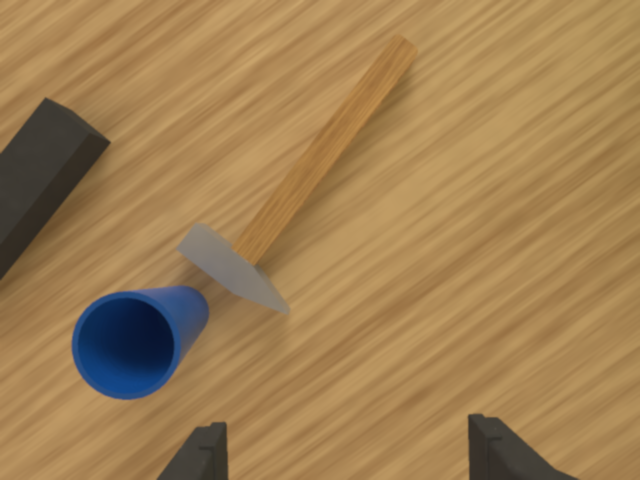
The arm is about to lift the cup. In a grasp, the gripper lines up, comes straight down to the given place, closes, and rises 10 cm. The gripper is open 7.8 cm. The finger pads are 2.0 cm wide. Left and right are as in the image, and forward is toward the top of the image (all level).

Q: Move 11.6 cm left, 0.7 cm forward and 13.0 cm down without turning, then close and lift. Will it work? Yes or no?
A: Yes

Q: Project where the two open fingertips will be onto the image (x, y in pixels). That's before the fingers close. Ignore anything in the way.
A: (93, 334) and (214, 330)

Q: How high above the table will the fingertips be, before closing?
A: 5.5 cm

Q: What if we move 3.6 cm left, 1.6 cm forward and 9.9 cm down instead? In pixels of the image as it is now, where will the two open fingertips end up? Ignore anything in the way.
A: (203, 331) and (340, 327)

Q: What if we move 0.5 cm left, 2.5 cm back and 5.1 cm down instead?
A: (243, 448) and (415, 442)

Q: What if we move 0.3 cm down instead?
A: (230, 450) and (464, 442)

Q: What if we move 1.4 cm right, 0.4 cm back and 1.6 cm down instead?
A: (277, 441) and (491, 434)
